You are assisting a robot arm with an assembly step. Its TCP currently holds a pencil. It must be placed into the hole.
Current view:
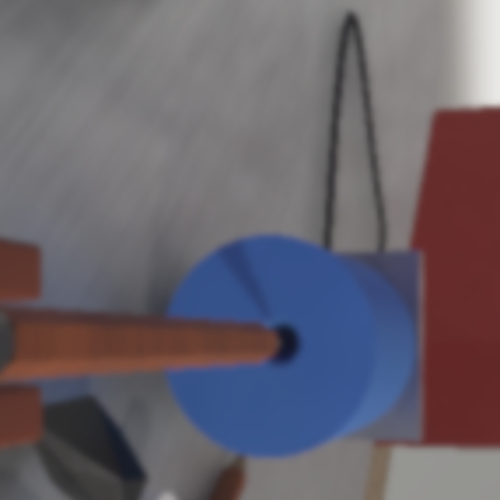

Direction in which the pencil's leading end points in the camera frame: [0.31, 0.00, 0.95]
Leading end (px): (279, 342)
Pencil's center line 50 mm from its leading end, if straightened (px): (209, 342)
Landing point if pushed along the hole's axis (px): (283, 342)
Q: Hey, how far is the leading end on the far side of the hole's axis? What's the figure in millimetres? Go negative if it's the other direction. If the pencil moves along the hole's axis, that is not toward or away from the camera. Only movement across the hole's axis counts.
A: -1
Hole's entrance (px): (278, 342)
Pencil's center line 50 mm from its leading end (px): (209, 342)
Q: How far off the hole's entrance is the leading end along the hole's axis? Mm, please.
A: Unclear at this size: about 0 to 20 mm. A closer look would settle it.
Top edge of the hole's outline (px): (278, 322)
